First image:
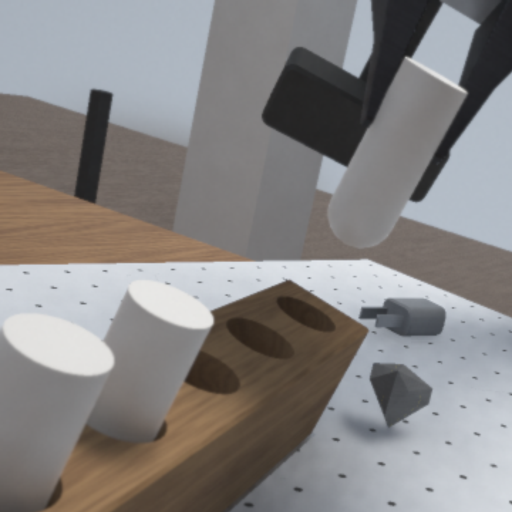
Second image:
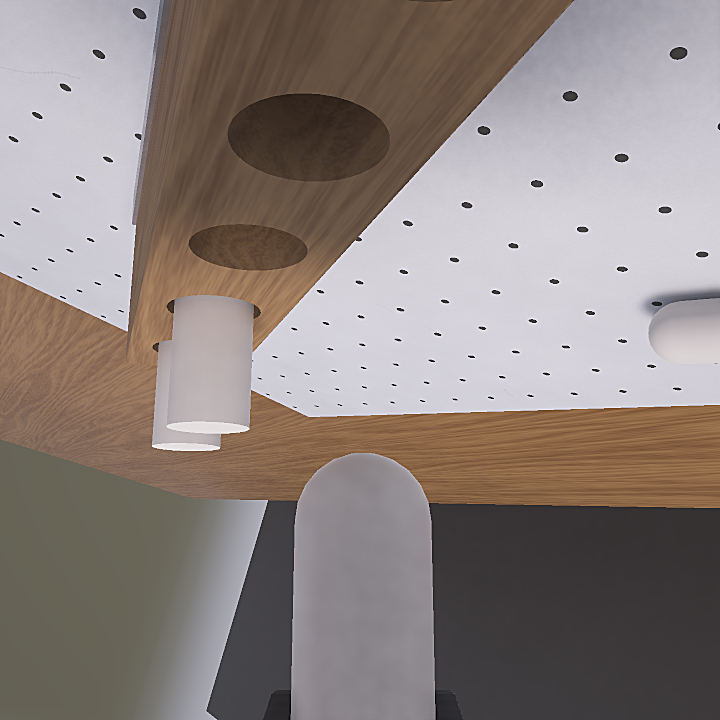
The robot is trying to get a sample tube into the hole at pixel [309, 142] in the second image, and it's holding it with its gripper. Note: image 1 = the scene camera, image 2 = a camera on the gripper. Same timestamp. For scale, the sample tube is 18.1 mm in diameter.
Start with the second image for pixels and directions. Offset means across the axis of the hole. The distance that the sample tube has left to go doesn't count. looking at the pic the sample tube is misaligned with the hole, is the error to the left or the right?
to the right

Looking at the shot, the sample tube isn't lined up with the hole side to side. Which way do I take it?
Left

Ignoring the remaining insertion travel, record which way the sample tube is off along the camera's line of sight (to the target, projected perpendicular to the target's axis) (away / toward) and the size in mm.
Away, 11.2 mm

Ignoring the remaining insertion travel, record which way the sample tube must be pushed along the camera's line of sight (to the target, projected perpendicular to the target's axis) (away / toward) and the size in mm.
Toward, 11.2 mm

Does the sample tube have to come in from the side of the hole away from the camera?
Yes
